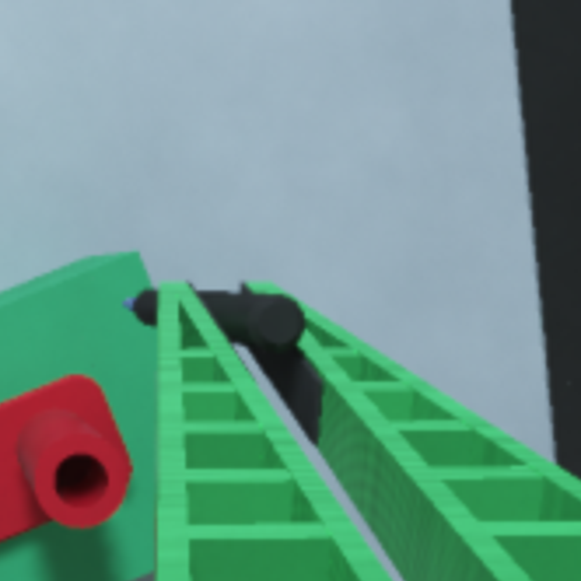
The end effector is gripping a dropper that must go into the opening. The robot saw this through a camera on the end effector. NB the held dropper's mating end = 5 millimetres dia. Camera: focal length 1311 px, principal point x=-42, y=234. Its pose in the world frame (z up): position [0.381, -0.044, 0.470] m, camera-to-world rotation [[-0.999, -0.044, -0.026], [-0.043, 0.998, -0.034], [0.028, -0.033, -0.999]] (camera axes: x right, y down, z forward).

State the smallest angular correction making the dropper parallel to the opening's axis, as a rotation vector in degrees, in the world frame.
[0, 0, 0]
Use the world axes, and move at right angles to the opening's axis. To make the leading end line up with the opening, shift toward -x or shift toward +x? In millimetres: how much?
+x, 3.0 mm
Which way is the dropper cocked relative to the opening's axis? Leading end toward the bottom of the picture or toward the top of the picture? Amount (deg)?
0°
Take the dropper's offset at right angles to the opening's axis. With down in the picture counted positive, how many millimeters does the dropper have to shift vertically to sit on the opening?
38.5 mm
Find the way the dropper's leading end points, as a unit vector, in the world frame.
[0.00, 0.00, -1.00]
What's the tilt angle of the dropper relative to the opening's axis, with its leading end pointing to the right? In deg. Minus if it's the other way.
0
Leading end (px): x=124, y=303
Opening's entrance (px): x=80, y=480
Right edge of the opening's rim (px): x=108, y=480
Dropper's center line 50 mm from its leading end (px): x=175, y=310
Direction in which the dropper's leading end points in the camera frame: [-0.03, 0.03, 1.00]
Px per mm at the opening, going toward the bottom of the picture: 4.7
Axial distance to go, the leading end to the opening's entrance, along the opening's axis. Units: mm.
Hard to tell from nearly end-on: about 20 to 50 mm. A look from the side would help.
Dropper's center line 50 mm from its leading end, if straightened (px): x=175, y=310
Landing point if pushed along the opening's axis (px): x=101, y=300
